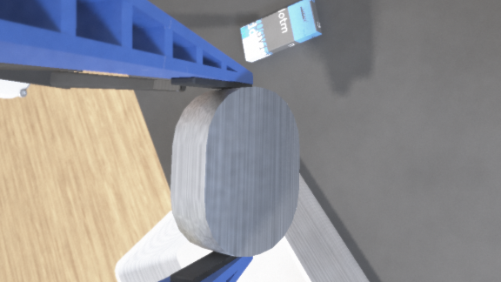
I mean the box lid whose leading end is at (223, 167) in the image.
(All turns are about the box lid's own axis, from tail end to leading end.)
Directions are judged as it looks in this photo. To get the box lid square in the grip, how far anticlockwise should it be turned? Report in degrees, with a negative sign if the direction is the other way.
4.0
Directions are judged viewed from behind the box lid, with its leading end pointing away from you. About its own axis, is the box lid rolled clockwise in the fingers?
yes
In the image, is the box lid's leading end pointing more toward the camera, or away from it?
away
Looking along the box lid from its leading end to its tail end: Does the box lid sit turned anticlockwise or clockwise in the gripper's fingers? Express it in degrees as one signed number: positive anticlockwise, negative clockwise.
4.0
